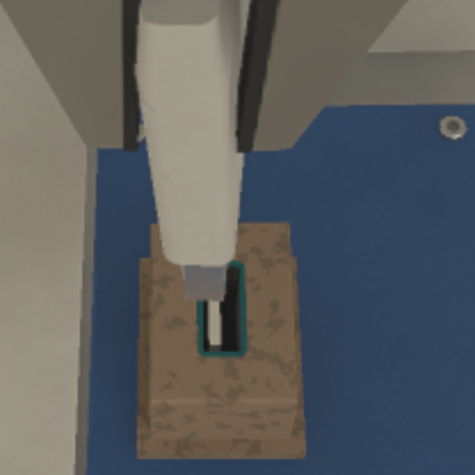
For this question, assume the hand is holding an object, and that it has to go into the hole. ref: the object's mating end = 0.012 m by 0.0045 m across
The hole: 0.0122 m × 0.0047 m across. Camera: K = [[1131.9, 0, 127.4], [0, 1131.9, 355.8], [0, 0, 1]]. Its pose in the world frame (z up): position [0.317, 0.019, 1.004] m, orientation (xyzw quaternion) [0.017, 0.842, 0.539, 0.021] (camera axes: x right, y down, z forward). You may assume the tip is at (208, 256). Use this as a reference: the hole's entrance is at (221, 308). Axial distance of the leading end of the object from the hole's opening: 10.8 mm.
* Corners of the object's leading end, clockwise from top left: (194, 212), (231, 214), (223, 302), (185, 300)
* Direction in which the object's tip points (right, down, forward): [0.11, 0.42, 0.90]
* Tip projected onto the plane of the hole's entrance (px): (207, 298)
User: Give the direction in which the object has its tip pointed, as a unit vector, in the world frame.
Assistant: [-0.05, 1.00, 0.00]
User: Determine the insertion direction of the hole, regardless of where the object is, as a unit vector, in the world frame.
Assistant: [0.00, 1.00, 0.00]
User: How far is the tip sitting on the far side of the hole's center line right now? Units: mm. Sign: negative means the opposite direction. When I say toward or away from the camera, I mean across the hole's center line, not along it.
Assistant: 1
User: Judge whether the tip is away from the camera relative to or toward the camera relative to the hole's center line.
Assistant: Away
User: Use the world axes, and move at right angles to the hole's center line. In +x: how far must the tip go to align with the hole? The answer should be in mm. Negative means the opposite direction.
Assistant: -2
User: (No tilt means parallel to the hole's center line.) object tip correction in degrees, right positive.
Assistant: -3
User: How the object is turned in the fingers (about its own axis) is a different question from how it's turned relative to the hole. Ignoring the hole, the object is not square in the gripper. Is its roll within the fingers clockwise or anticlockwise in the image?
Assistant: Clockwise
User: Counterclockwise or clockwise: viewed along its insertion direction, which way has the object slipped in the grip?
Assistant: It has slipped clockwise in the grip.
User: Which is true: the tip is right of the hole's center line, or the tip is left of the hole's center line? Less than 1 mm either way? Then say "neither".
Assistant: Left
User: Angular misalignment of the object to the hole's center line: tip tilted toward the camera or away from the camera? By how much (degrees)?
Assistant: 0 degrees
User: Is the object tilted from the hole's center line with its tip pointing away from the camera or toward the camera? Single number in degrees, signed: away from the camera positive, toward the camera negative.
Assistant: 0
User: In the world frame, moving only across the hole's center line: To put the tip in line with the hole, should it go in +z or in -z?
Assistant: +z
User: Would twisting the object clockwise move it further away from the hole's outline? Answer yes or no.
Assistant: Yes
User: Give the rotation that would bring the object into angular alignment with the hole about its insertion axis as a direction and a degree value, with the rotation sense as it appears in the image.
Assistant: anticlockwise 6 deg
